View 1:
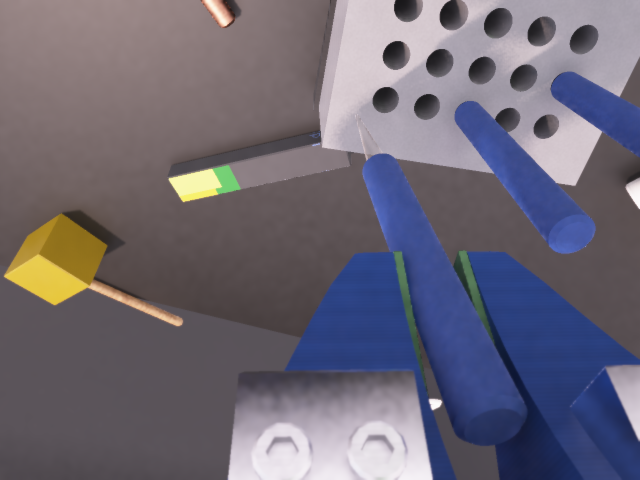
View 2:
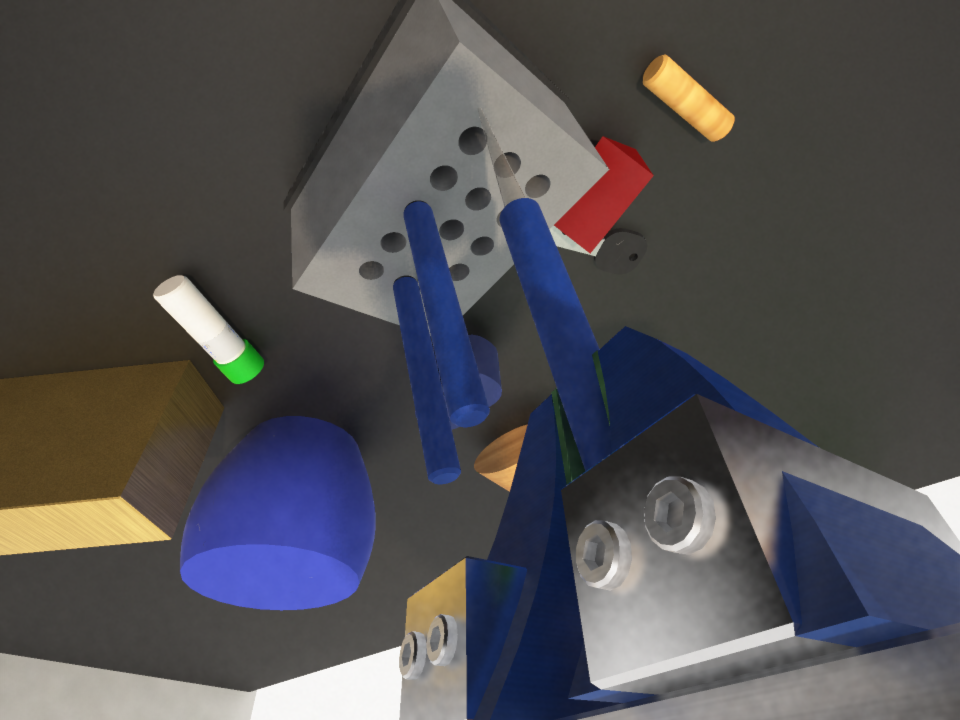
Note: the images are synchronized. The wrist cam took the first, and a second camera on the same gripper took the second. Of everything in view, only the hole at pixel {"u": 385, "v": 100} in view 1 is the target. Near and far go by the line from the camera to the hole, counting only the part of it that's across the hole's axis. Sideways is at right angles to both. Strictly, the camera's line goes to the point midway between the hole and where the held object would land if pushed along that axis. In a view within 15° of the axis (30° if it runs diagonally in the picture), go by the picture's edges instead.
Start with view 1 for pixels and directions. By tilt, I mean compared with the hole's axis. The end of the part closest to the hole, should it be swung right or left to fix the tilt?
It should be swung right.
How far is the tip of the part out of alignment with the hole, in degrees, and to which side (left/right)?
2.8 degrees, left
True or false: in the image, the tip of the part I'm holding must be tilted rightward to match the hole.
True
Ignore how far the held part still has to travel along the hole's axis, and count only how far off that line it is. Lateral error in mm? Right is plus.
-10 mm
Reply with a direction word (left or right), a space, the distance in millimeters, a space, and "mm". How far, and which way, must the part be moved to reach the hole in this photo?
right 10 mm
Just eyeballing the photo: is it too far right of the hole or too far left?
It's too far left.
